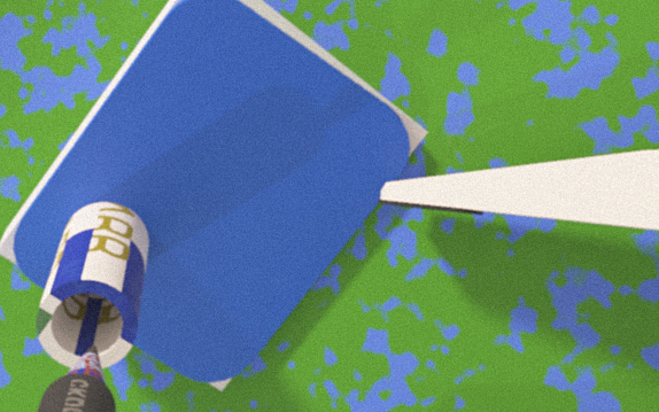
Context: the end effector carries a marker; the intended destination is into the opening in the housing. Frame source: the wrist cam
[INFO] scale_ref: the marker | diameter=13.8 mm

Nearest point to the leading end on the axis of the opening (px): (86,328)
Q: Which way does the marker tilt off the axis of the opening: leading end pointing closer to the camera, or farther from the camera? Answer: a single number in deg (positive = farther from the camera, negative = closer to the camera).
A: 9
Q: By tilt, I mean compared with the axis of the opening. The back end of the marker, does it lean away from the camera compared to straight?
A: No
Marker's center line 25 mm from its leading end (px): (80,398)
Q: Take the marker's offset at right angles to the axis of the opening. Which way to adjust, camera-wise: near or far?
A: Near.
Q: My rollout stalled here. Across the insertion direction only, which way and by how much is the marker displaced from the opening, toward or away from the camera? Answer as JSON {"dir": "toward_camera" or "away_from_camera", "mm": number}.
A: {"dir": "away_from_camera", "mm": 4.4}
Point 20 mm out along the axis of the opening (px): (75,377)
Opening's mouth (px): (86,325)
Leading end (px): (93,348)
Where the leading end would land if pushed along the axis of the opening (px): (94,346)
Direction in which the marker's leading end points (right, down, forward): [-0.04, -0.10, 0.99]
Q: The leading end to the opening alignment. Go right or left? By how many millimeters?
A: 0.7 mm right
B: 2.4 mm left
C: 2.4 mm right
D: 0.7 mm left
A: B
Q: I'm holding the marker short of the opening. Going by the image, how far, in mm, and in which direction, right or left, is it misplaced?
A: 2.4 mm, right
